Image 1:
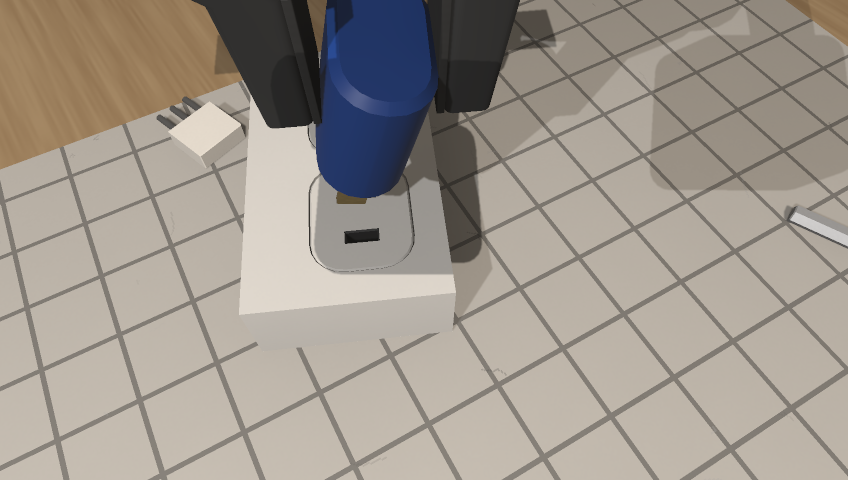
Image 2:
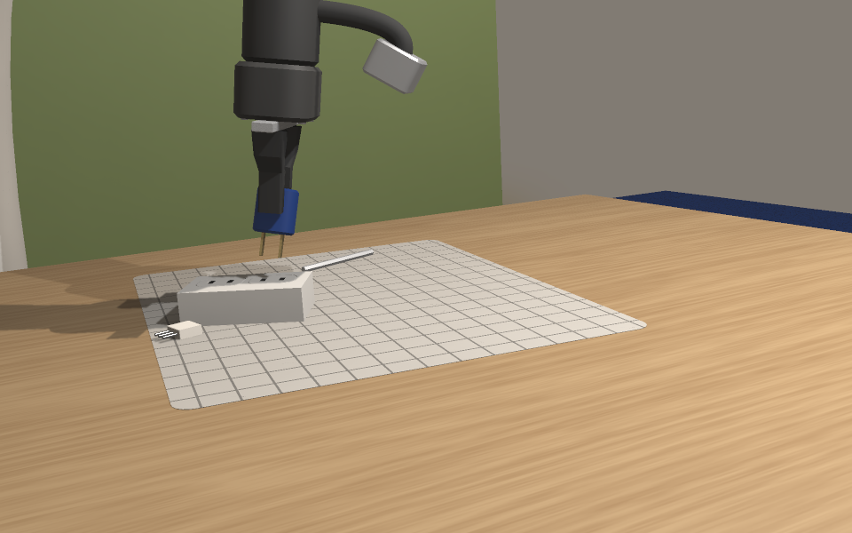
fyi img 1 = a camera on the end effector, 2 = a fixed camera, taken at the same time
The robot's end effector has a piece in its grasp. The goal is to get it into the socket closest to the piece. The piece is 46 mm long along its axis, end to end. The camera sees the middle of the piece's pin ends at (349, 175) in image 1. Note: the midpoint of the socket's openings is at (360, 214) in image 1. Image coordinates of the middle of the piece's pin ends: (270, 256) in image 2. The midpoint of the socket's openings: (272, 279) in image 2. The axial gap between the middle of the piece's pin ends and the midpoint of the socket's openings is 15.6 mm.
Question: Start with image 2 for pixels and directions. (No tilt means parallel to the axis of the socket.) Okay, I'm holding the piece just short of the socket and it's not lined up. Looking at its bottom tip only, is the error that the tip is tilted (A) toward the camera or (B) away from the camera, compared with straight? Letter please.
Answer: A
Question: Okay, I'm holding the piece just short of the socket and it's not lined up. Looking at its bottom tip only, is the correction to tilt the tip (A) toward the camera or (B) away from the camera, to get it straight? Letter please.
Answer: B
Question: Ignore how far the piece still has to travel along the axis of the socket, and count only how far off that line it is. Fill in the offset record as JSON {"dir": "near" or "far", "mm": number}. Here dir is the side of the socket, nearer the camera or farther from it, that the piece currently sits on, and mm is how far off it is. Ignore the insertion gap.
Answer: {"dir": "near", "mm": 1.0}
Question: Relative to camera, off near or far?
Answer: Near
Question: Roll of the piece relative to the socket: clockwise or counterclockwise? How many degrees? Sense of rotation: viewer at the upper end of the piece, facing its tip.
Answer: 0 deg
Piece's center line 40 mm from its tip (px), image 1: (377, 59)
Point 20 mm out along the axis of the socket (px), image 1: (351, 162)
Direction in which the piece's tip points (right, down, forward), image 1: [-0.23, 0.38, 0.90]
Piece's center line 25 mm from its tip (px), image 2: (274, 219)
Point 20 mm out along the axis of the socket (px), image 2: (269, 250)
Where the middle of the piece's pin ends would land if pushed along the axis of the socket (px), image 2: (272, 279)
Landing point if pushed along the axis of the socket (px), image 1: (356, 214)
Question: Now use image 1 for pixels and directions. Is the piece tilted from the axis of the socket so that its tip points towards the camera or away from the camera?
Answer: Away
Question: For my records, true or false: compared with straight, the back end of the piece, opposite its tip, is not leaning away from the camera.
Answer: True
